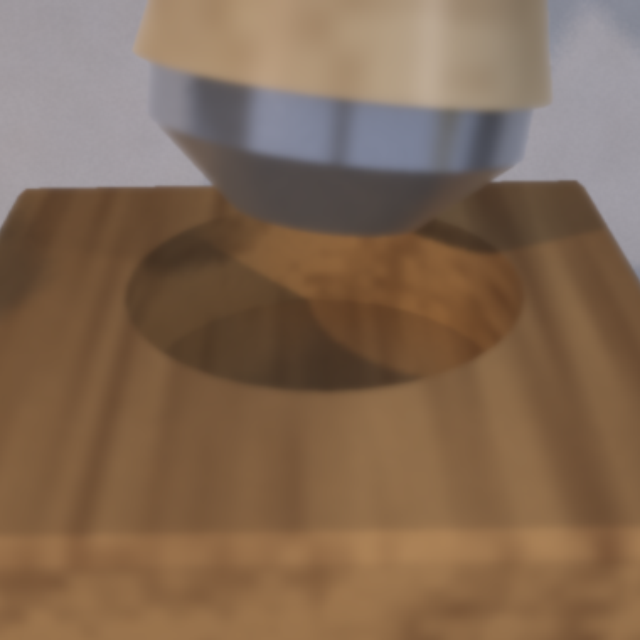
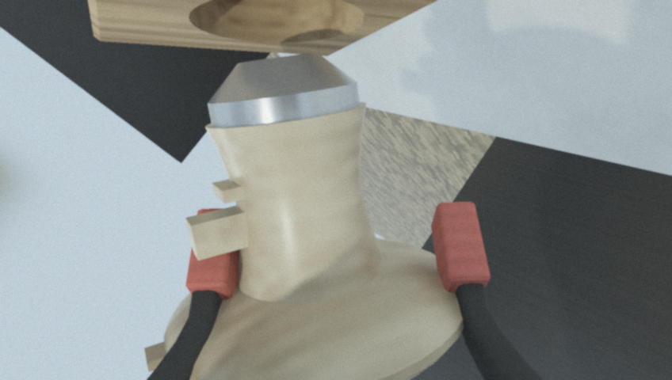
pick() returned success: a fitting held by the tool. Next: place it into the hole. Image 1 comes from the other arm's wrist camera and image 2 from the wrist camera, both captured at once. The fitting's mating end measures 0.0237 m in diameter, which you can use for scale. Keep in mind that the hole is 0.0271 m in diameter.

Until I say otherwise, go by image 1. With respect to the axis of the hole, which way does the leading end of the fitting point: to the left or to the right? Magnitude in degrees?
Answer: left, 7 degrees
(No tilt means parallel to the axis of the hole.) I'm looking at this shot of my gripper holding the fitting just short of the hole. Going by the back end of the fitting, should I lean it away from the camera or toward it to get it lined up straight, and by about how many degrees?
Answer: Toward the camera, 10°
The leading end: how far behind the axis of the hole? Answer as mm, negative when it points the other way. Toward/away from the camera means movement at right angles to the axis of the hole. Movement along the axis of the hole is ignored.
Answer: 0
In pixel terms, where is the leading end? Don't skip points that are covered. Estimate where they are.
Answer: [326, 209]
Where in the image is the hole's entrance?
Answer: [323, 282]
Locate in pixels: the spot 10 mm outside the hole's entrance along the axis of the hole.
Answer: [323, 141]
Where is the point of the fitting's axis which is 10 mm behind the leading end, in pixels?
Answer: [345, 49]
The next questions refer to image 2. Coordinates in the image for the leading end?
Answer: [278, 58]
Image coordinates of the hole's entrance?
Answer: [279, 22]
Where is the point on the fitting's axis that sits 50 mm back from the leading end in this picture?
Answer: [322, 340]
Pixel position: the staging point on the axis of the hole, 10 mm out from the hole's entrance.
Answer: [281, 86]
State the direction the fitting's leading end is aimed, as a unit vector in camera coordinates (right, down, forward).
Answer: [-0.13, -0.96, -0.25]
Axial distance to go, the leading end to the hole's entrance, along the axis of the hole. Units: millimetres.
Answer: 6 mm
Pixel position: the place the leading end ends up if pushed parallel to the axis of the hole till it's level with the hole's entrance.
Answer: [276, 22]
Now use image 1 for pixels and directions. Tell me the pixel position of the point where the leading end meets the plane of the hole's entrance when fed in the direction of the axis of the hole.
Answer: [326, 284]
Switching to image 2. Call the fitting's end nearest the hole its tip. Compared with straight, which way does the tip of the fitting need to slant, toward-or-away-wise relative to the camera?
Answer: Away from the camera
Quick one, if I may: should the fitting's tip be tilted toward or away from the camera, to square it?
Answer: Away
